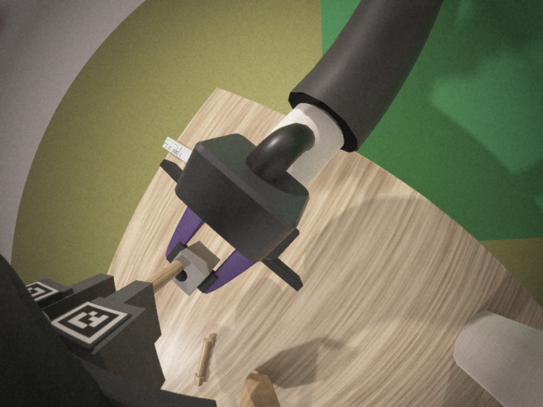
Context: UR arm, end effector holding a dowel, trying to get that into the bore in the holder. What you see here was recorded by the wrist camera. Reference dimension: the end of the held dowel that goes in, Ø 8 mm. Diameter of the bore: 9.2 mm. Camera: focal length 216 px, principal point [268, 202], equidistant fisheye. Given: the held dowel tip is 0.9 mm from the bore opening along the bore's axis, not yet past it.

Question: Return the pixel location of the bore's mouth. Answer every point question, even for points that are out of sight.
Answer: [180, 275]
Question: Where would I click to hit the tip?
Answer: [177, 266]
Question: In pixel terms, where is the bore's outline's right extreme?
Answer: [187, 275]
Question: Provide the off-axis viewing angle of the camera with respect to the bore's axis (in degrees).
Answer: 30 degrees
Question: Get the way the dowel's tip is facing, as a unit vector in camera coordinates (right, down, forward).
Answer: [-0.03, 0.00, 1.00]
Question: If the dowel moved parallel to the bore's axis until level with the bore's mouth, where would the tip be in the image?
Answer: [177, 266]
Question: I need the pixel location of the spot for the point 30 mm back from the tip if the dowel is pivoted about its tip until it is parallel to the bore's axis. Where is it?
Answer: [156, 281]
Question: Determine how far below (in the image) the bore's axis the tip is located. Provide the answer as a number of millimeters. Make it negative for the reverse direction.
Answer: -6.3
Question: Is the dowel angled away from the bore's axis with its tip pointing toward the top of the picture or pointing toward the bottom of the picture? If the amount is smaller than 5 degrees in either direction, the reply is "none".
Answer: none
